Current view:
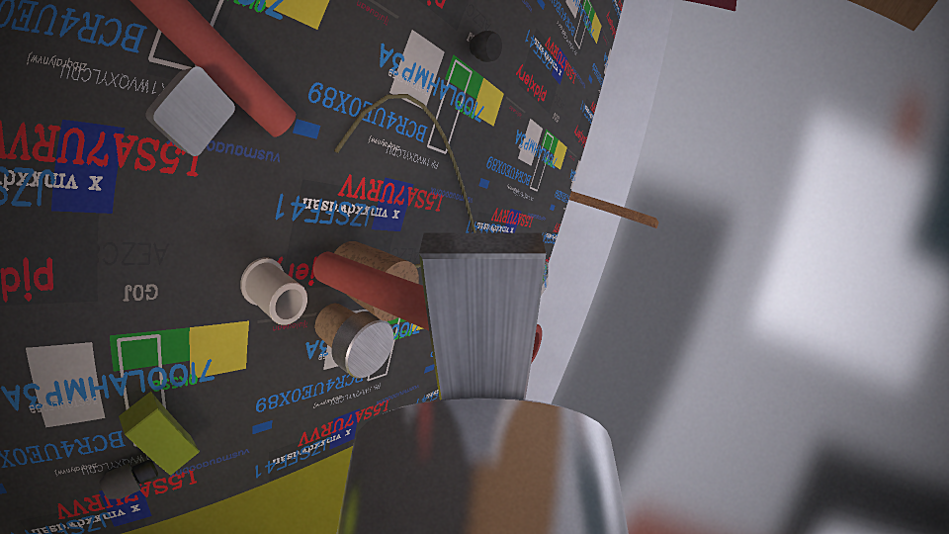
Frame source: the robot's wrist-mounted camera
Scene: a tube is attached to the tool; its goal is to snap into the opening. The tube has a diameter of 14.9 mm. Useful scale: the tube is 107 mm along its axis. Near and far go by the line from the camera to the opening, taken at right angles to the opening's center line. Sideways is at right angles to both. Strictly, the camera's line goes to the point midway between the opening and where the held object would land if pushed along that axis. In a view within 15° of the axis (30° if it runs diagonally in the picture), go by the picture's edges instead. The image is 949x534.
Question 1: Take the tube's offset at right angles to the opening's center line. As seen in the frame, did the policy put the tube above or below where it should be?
Above
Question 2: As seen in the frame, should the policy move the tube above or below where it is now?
Below
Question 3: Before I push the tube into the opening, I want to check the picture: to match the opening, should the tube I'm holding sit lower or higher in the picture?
lower
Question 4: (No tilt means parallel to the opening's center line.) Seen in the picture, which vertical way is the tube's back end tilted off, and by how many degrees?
Up, 4.9°
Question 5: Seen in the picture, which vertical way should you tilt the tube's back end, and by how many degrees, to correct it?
Down, 4.9°
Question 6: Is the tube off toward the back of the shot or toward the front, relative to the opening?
Toward the back
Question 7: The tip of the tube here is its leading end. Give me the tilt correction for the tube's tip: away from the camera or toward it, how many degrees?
Toward the camera, 4.7°
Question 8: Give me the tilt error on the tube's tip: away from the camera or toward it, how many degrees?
Away from the camera, 4.7°
